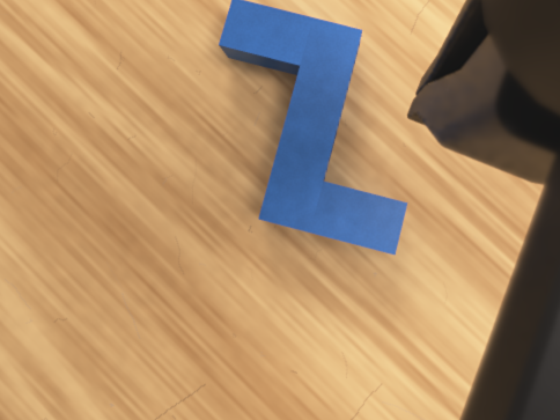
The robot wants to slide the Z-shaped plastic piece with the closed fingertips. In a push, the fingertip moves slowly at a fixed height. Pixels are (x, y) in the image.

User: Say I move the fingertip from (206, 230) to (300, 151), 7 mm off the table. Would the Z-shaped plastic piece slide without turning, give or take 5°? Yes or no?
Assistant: No
